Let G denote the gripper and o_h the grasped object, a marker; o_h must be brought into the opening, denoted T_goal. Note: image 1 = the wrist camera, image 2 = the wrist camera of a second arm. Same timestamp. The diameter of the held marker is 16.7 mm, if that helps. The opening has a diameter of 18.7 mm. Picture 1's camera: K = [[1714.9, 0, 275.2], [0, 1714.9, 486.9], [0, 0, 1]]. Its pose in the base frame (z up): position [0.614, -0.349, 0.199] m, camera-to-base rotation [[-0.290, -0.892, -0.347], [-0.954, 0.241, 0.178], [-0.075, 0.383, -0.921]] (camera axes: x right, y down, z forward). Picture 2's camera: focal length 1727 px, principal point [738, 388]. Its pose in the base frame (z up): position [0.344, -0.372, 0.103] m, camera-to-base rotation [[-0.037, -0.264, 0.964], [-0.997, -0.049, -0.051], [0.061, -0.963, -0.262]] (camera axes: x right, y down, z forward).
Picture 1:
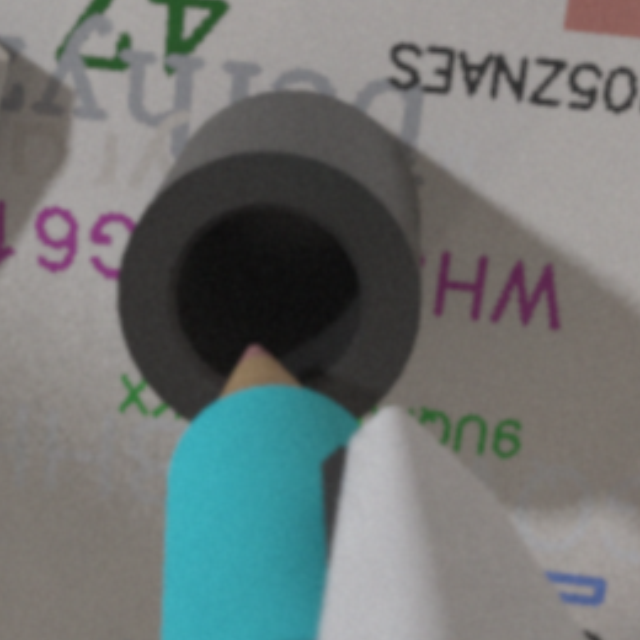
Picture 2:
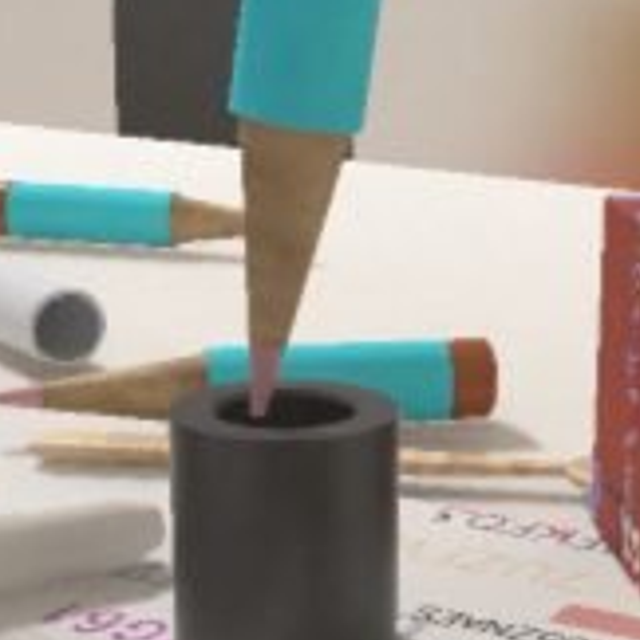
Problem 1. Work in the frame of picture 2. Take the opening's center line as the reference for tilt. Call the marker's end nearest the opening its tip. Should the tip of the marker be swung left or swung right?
It should be swung right.
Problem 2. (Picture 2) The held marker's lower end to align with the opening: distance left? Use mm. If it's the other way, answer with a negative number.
-3.6
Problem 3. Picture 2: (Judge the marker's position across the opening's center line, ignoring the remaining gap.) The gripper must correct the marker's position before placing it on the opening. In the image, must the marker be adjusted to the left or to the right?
To the right
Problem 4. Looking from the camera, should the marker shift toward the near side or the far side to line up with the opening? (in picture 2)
Far side
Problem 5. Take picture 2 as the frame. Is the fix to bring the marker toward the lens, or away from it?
Away from the lens, 3.9 mm.
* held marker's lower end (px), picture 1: [255, 353]
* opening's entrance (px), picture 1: [268, 303]
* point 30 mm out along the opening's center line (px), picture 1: [239, 406]
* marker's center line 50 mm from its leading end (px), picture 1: [280, 533]
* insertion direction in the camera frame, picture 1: [0.07, -0.38, 0.92]
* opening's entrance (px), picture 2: [286, 407]
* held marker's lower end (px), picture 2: [258, 414]
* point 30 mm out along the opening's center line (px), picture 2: [284, 189]
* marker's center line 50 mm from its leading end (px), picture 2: [307, 41]
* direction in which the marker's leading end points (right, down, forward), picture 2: [-0.19, 0.95, 0.24]
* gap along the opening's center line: 0.2 mm
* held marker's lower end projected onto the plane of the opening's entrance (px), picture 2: [258, 416]
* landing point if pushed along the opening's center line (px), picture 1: [255, 353]
